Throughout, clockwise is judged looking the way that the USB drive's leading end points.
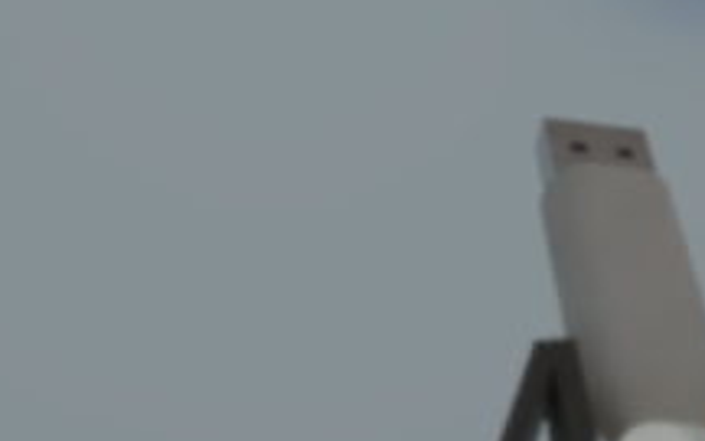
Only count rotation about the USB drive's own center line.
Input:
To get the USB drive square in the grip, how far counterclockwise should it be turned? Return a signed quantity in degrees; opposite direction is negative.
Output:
8.6
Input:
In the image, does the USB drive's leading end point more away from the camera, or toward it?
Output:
away
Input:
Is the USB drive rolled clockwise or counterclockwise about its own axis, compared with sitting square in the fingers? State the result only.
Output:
clockwise
